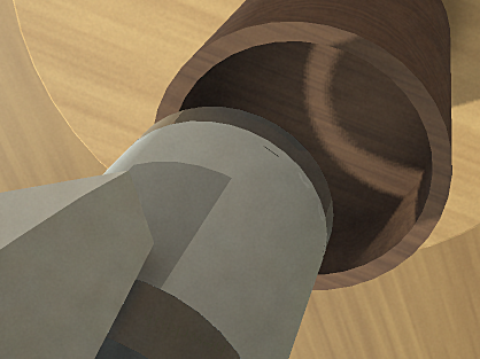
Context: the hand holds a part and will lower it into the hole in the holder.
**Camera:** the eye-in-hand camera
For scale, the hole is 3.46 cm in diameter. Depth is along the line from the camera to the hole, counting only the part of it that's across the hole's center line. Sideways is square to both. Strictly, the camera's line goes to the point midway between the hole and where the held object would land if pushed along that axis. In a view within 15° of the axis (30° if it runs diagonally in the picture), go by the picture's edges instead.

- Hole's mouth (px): (300, 164)
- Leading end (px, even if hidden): (232, 195)
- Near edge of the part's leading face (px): (263, 124)
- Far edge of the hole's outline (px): (254, 263)
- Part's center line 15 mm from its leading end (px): (184, 273)
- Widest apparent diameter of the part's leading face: 181 px
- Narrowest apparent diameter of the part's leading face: 149 px
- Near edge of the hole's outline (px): (353, 54)
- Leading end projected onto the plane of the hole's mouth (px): (241, 178)

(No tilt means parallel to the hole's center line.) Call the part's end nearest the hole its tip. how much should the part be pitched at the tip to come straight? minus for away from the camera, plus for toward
-2°

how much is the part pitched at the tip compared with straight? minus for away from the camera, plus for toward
+2°

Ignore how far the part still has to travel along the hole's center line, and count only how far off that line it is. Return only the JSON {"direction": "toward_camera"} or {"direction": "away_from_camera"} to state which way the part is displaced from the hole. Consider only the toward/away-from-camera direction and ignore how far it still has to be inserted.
{"direction": "away_from_camera"}
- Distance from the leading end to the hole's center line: 8.4 mm
